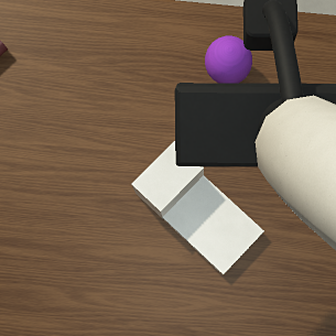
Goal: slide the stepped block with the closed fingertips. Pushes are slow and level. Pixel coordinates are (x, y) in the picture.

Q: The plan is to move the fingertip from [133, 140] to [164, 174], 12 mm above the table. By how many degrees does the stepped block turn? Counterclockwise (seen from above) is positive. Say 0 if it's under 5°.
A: 0
